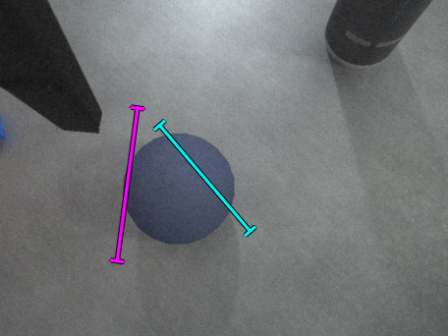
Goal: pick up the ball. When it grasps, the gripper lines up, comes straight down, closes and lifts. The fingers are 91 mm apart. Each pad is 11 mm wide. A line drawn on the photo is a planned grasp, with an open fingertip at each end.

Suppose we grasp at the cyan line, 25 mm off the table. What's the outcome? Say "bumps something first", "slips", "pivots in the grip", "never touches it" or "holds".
holds
